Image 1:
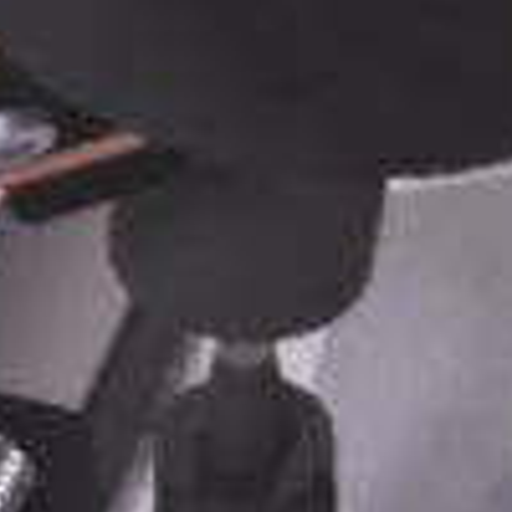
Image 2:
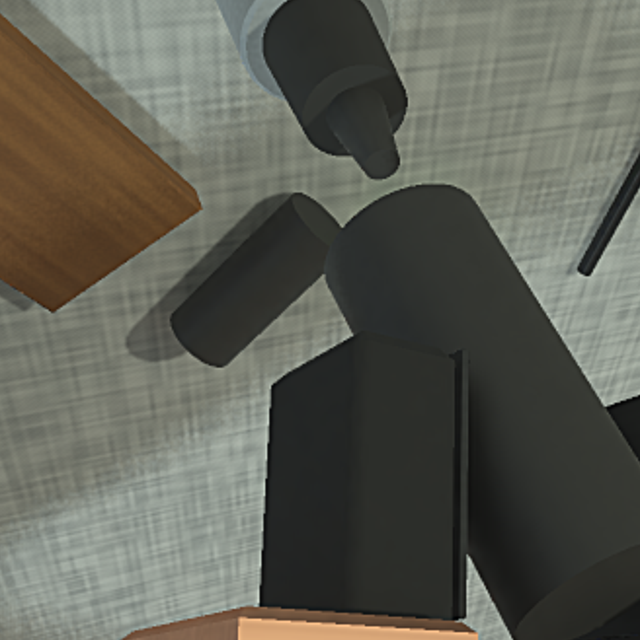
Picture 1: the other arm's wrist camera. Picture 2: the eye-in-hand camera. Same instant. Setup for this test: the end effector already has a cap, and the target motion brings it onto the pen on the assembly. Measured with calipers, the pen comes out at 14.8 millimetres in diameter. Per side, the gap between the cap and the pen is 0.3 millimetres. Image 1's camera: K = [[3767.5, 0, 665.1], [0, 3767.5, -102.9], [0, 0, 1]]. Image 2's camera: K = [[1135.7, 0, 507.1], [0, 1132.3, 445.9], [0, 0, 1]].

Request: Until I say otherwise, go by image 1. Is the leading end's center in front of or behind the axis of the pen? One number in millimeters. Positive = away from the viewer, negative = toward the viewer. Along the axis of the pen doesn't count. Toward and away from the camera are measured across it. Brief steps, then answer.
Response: Image 1: leading end at (240, 248), pen at (245, 345)
Image 2: leading end at (402, 246), pen at (382, 164)
Let g be the gap along the axis, d the offset away from image 1's camera, and s the offset to the right in image 1
s ≈ -0.3 mm
In image 1 it looks 6.8 mm out along the axis: 0.69 g + 0.73 d = 6.8
In image 2 it looks 8.8 mm out along the axis: 0.69 g - 0.29 d + 0.66 s = 8.8
Solving: g = 12.1 mm, d = -2.2 mm
So: -2.2
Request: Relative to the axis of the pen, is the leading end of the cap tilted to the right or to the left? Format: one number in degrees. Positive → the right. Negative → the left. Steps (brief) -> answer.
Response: Leading end at (240, 248)
10 mm back along its center line: (256, 146)
If it were straight, that would be at (240, 146)
The difference has a component of 15.9 px to the right
At about 14.55 px/mm, that's 15.9 / 14.55 = 1.1 mm
Its rear end leans asin(1.1 / 10) = 6° that way, so its leading end points to the left
So: -6
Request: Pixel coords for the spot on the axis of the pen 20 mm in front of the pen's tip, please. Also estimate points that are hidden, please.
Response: (244, 148)
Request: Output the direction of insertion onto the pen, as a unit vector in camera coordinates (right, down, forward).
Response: [-0.07, 0.77, 0.64]
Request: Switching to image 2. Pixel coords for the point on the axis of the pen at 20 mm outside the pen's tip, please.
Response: (442, 283)
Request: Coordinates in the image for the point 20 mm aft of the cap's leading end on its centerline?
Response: (481, 382)
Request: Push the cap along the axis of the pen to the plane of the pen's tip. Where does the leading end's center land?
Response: (368, 176)
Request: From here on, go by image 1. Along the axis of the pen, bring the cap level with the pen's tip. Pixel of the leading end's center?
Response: (240, 366)
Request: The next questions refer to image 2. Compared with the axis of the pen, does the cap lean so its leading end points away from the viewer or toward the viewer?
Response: Toward
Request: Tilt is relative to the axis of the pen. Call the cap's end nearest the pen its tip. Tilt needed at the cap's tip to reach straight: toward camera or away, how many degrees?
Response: Away, 6°
